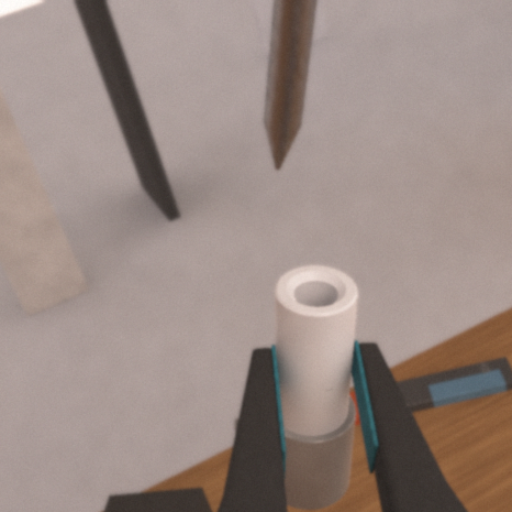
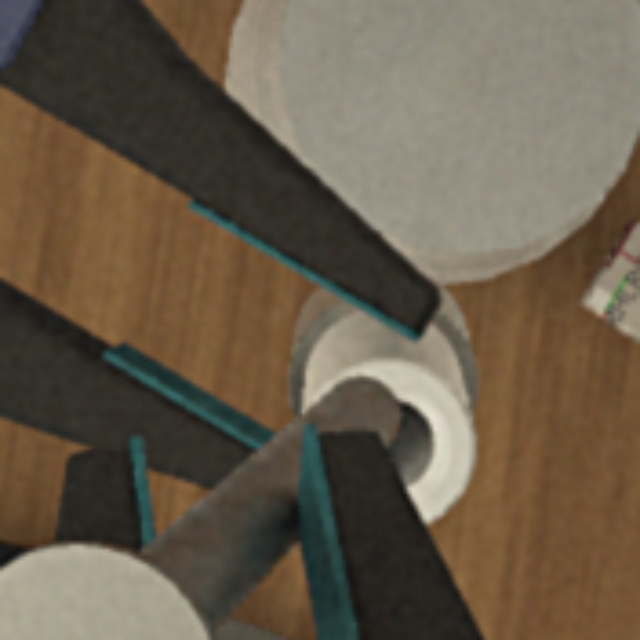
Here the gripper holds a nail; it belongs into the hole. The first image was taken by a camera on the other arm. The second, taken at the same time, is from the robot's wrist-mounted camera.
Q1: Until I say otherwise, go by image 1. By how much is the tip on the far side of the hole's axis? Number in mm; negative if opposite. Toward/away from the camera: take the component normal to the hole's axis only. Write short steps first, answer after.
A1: Tip at [277, 168], hole at [316, 288]
Gap along the axis ≈ 26.1 mm
Pushed straight in, it lands at [276, 309]
Its miss has a component of 22.3 px towards the camera
Scale that way ≈ 3.7 px/mm
Offset = 22.3 / 3.7 = 6.0 mm
Answer: -6.0
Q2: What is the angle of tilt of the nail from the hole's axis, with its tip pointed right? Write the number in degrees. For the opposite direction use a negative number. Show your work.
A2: Tip at [277, 168]
20 mm back along its center line: [290, 43]
If it were straight, that would be at [278, 32]
The difference has a component of 12.7 px right
At about 7.76 px/mm, that's 12.7 / 7.76 = 1.6 mm
Its back end leans asin(1.6 / 20) = 5° that way, so its tip points left
Answer: -5
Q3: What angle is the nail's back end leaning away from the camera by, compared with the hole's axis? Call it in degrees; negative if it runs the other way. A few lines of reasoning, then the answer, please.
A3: If it were straight, the nail would be seen about 61° from end-on
It's seen about 52° from end-on
Its back end leans 61 - 52 = 9° towards the camera, so its tip points away from the camera
Answer: -9
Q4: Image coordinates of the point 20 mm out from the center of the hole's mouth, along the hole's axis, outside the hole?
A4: [320, 185]
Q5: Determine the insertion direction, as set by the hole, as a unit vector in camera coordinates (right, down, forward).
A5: [-0.02, 0.79, 0.61]
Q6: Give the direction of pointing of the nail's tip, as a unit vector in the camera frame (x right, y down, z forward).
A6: [-0.10, 0.68, 0.72]
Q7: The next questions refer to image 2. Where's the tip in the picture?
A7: [380, 396]
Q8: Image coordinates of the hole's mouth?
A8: [388, 447]
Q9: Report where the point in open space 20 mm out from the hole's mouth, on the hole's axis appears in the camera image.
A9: [392, 502]
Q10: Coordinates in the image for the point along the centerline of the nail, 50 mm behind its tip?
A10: [230, 541]
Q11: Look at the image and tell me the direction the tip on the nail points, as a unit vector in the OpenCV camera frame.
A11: [0.21, -0.11, 0.97]
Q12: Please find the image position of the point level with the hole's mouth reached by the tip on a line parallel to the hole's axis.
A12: [376, 337]
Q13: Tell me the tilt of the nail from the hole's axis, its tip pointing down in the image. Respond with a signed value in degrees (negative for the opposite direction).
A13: 1
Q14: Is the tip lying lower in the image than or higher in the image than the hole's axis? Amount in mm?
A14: higher, 8.8 mm
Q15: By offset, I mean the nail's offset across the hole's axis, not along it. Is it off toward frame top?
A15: Yes
